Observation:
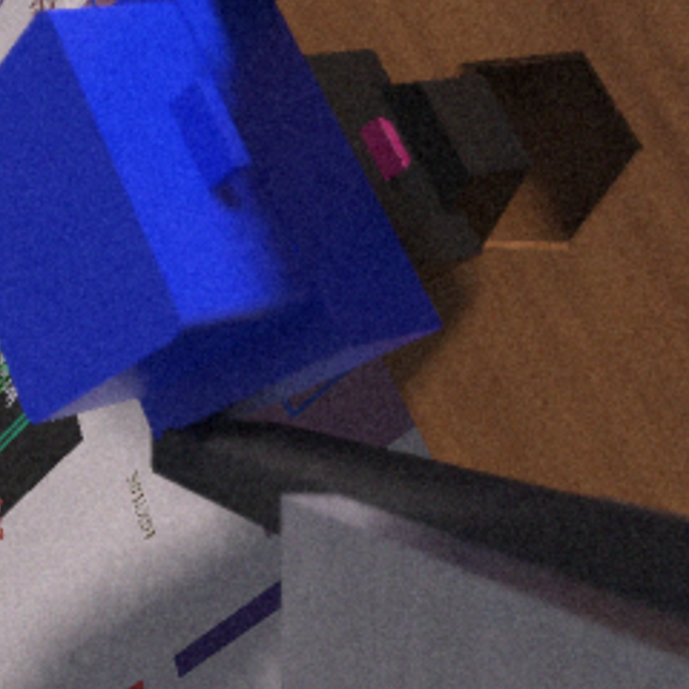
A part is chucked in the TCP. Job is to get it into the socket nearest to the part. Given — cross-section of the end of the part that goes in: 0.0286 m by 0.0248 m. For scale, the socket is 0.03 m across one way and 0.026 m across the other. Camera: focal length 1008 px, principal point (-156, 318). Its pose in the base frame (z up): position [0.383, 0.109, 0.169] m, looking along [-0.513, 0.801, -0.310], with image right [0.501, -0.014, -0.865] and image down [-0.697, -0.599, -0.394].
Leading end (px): (438, 164)
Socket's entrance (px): (512, 153)
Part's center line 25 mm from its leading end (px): (314, 185)
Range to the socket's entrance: 17.8 cm
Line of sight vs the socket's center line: 23.1 deg
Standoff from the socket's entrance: 7.8 mm
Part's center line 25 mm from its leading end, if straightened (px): (343, 166)
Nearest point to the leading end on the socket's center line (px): (486, 153)
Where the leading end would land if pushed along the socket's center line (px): (465, 164)
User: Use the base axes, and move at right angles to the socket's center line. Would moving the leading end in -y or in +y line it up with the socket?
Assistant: -y
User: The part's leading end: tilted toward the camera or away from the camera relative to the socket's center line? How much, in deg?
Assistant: Toward, 9.7 deg
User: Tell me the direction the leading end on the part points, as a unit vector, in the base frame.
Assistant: [0.38, 0.40, -0.84]
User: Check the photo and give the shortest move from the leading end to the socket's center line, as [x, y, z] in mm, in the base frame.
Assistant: [5.1, -4.0, -1.1]
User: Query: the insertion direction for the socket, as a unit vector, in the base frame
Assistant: [0.20, 0.48, -0.85]
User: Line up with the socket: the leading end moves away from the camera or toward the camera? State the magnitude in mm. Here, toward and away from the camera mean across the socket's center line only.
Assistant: Toward, 6.4 mm
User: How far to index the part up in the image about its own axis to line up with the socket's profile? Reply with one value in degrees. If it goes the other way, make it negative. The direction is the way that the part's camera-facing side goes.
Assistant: +0.4
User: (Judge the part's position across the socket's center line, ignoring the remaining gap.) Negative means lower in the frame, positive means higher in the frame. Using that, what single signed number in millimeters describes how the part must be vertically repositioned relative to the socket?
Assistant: +1.5 mm
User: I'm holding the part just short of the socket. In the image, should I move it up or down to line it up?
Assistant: up
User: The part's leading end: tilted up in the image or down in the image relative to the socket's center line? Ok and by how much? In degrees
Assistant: Up, 5.6 deg
